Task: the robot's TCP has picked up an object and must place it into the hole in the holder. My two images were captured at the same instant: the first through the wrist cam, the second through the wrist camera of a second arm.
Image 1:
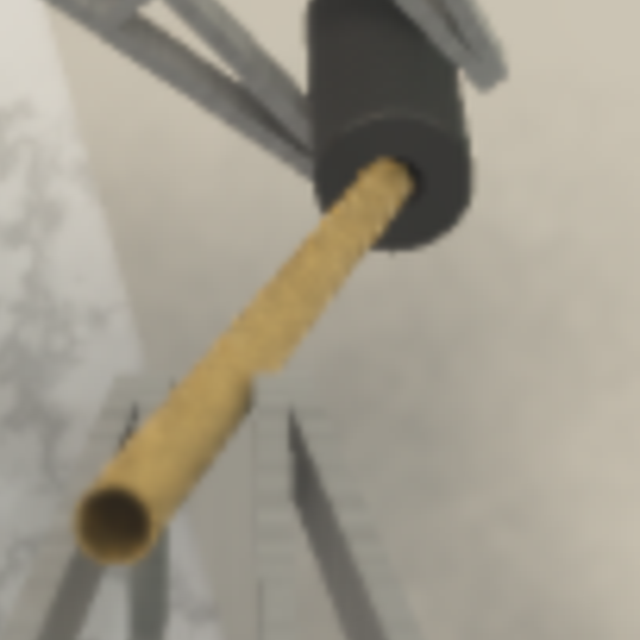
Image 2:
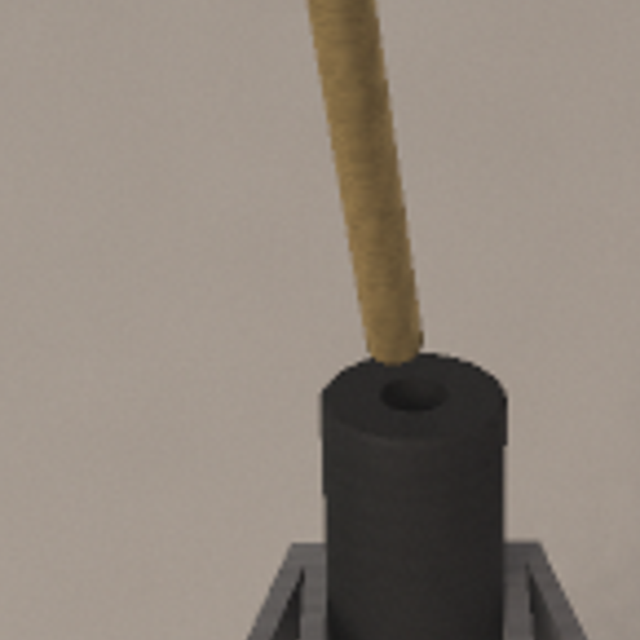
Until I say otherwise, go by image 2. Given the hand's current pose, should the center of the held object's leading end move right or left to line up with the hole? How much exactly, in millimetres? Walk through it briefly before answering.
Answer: Tip at (394, 341), hole at (413, 394)
Gap along the axis ≈ 6.2 mm
Pushed straight in, it lands at (396, 417)
Its miss has a component of 17.6 px left
Scale that way ≈ 13.71 px/mm
Offset = 17.6 / 13.71 = 1.3 mm
Answer: 1.3 mm right

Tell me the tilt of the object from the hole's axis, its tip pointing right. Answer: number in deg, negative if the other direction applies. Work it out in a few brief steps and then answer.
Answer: Tip at (394, 341)
20 mm back along its center line: (362, 137)
If it were straight, that would be at (390, 74)
The difference has a component of 27.5 px left
At about 15.52 px/mm, that's 27.5 / 15.52 = 1.8 mm
Its back end leans asin(1.8 / 20) = 5° that way, so its tip points right
Answer: 5

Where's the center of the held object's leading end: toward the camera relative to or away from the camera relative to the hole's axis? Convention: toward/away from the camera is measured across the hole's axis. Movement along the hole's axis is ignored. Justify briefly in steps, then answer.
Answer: Image 2: tip at (394, 341), hole at (413, 394)
Image 1: tip at (385, 184), hole at (394, 184)
Let g be the gap along the axis, d the offset away from image 2's camera, and s the offset to the right in image 2
s ≈ -1.3 mm
In image 2 it looks 3.7 mm out along the axis: 0.87 g + 0.5 d = 3.7
In image 1 it looks -0.7 mm across the axis (right is positive): 0.56 d - 0.83 s = -0.7
Solving: g = 6.1 mm, d = -3.2 mm
Answer: toward

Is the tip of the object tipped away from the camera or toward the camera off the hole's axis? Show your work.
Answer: If it were straight, the object would be seen about 62° from end-on
It's seen about 41° from end-on
Its back end leans 62 - 41 = 21° toward the camera, so its tip points away from the camera
Answer: away

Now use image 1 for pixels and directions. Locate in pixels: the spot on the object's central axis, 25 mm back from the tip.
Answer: (347, 232)

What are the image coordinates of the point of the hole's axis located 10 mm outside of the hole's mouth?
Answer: (401, 241)

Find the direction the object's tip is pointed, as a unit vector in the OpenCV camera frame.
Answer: [0.11, -0.17, 0.98]

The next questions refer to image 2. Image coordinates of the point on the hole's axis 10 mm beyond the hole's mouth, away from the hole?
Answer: (412, 272)

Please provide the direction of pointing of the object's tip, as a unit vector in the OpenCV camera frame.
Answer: [0.05, 0.60, 0.80]

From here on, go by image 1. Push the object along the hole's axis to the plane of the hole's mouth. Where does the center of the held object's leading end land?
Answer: (382, 150)

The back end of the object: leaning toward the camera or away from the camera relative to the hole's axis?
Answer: toward

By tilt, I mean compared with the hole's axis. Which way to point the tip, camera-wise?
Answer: Toward the camera.
